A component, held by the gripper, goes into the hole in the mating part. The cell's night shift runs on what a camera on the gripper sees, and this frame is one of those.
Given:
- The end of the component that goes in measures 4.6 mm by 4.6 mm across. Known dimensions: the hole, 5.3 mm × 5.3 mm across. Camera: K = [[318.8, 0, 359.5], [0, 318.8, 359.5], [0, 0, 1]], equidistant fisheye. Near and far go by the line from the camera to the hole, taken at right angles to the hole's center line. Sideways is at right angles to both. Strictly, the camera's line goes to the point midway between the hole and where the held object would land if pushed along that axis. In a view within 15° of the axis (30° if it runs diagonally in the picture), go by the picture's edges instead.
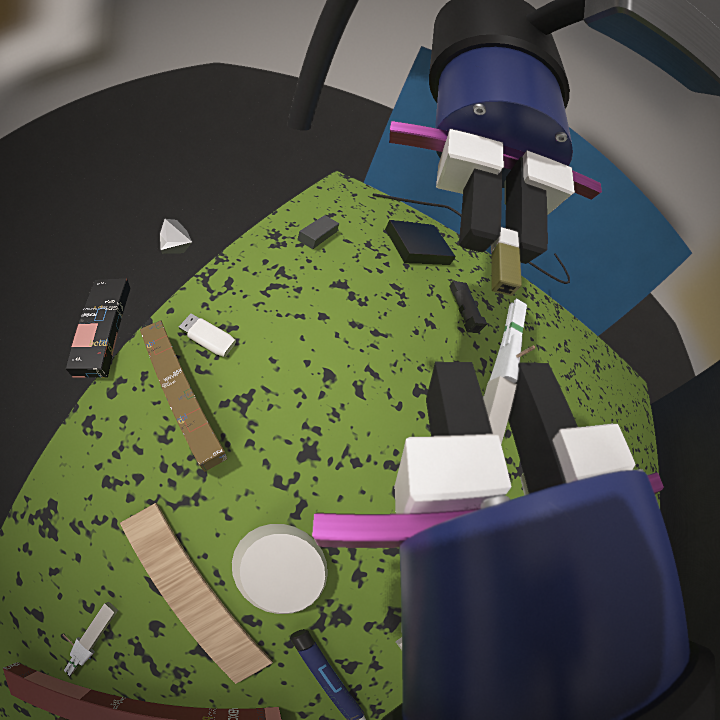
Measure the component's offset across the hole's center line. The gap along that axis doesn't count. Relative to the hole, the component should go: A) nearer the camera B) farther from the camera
A
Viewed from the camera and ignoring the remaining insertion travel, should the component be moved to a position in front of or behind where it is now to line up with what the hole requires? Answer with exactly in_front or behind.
in_front
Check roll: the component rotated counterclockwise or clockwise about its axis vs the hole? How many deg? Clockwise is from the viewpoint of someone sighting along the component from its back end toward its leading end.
Hard to tell from this view: somewhere between 32 deg clockwise and 3 deg counterclockwise. A closer look or another angle would help.
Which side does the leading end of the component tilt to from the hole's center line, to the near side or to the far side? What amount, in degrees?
far side, 10 deg
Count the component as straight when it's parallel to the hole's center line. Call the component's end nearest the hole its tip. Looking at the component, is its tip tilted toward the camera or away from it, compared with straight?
away
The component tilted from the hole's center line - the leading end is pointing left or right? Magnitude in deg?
right, 9 deg
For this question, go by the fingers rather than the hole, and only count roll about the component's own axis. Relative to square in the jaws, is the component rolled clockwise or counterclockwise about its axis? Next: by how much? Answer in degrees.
Hard to tell from this view: probably between 21 deg clockwise and 15 deg counterclockwise. A closer look or another angle would help.
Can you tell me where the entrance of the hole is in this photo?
[506, 289]
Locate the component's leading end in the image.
[518, 304]
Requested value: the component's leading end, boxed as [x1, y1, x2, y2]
[510, 298, 526, 309]
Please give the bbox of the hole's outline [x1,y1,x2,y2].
[497, 284, 515, 293]
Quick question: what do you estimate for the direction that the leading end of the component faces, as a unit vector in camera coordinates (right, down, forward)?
[0.38, -0.87, 0.32]
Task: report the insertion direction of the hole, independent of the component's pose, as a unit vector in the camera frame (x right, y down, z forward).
[0.17, -0.95, 0.24]
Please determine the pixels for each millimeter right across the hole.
2.8
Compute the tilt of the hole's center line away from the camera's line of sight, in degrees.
61 deg
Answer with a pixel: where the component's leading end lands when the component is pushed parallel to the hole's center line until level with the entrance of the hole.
[518, 297]
